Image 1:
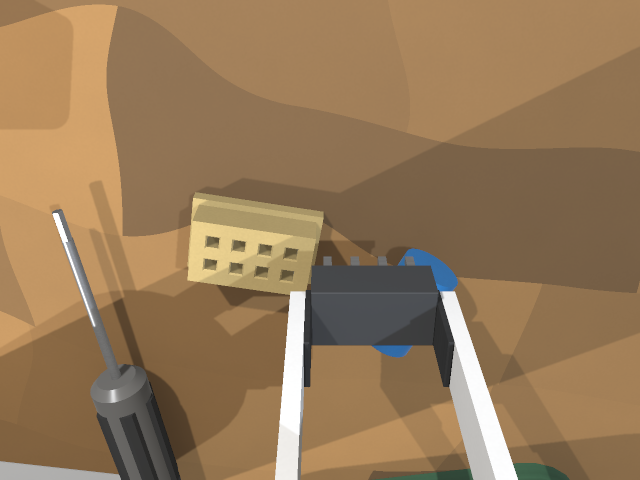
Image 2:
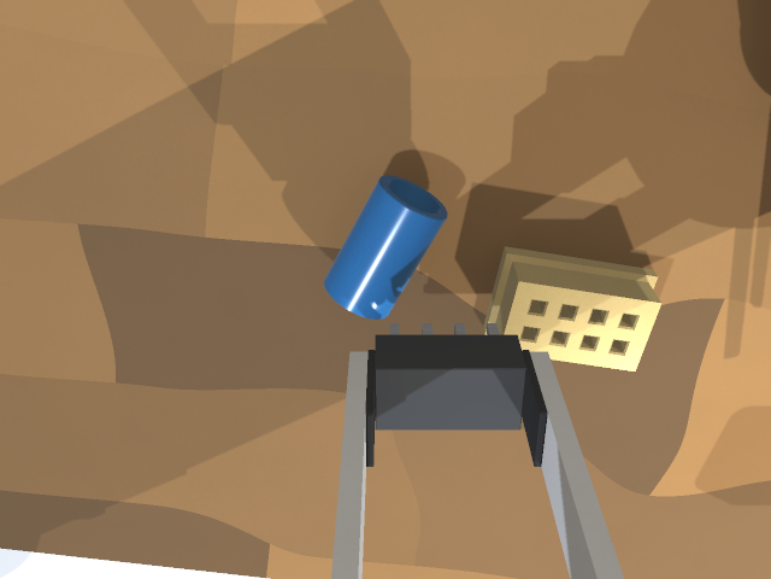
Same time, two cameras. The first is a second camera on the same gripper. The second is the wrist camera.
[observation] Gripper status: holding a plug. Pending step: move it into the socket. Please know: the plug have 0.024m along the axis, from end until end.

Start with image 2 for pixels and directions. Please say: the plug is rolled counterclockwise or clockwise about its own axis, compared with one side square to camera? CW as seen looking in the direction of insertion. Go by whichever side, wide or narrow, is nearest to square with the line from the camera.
clockwise
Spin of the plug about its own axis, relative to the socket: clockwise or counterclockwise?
counterclockwise
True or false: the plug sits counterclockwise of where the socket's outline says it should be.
True.
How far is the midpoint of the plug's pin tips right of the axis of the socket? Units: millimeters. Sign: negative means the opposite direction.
-34
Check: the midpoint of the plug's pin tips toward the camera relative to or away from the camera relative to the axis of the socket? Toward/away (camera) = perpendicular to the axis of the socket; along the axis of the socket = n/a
toward
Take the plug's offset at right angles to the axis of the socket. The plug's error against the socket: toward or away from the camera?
Toward
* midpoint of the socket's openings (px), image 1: [250, 260]
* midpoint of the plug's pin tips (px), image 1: [367, 271]
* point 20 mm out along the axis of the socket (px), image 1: [243, 296]
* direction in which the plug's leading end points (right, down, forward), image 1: [0.00, -0.46, 0.89]
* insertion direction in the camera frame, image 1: [0.00, -0.46, 0.89]
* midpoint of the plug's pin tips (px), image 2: [442, 341]
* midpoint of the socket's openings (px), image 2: [578, 328]
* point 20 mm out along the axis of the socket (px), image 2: [597, 372]
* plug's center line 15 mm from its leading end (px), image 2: [446, 375]
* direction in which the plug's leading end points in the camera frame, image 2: [0.00, -0.46, 0.89]
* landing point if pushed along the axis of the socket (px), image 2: [440, 327]
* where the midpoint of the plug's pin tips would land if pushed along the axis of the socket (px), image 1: [366, 260]
